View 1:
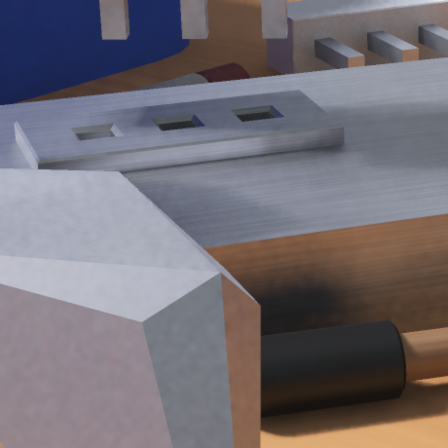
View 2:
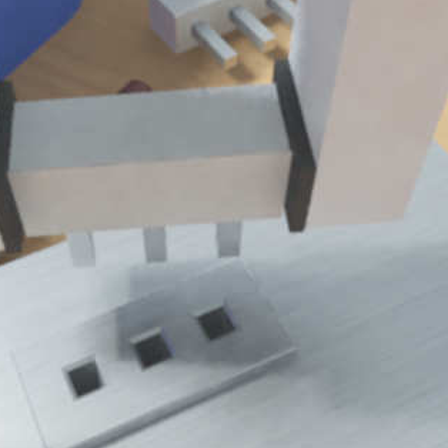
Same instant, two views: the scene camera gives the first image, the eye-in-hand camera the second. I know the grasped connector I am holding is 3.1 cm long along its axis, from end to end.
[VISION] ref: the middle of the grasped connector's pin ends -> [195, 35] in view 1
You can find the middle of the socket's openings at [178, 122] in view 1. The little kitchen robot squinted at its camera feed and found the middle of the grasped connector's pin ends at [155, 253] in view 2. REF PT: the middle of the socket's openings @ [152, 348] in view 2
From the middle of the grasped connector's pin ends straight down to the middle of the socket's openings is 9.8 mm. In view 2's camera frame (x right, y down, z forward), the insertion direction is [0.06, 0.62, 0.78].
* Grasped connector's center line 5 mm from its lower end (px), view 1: [194, 3]
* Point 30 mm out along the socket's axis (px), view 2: [142, 247]
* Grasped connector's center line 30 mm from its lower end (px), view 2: [146, 130]
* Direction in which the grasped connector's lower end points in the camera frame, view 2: [0.06, 0.62, 0.78]
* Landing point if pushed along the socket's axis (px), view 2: [158, 284]
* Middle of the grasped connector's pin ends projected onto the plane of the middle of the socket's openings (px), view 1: [198, 98]
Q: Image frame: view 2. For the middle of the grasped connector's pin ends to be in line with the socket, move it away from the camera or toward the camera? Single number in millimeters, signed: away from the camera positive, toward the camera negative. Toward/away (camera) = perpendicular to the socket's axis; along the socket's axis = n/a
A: -12.4
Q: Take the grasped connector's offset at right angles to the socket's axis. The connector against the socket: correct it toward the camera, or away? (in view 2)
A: toward the camera
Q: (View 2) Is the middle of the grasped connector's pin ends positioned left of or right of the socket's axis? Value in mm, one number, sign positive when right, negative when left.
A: 1.9
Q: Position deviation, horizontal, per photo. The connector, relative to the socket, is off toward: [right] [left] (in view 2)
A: Right
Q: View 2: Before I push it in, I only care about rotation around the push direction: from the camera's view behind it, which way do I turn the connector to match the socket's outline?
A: Counterclockwise
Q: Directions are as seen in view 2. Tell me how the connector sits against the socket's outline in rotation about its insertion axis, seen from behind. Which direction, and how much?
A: Clockwise, 20.8 degrees
